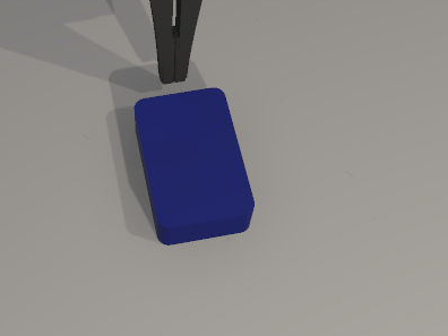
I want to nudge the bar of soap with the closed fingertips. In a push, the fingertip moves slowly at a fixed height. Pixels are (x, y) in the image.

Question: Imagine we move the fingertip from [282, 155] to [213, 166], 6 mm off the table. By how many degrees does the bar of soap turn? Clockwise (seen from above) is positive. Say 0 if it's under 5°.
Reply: 0
